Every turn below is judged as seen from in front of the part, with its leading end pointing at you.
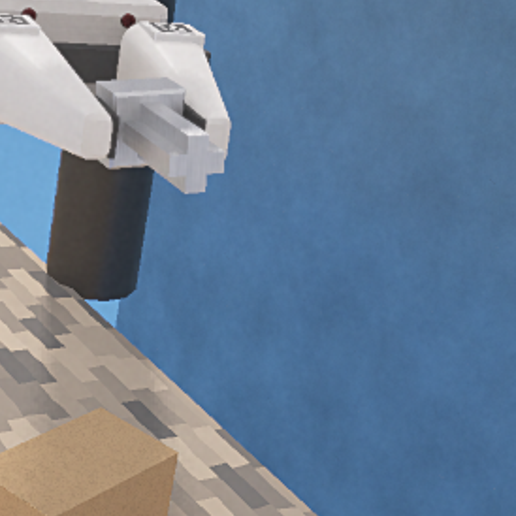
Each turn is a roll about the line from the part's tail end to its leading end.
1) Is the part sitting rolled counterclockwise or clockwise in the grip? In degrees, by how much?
counterclockwise, 4 degrees
